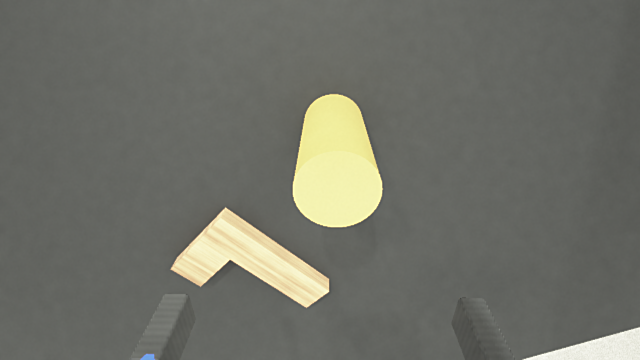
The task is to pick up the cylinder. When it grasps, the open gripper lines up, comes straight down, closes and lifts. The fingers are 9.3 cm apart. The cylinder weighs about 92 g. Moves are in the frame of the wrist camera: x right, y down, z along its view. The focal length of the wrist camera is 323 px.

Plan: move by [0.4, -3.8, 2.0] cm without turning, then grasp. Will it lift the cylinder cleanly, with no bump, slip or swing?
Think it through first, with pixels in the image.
Open fingertips: [221, 196] and [443, 199]
Their height above the table: 9.2 cm
Way in: clear.
Between the pads: nothing. They close 0.6 cm short of it.
Answer: No.

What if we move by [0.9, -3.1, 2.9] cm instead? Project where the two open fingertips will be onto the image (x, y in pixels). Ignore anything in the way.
[239, 213] and [447, 215]

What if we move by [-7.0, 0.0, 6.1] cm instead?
[108, 263] and [279, 265]

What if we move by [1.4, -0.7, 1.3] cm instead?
[240, 276] and [475, 279]
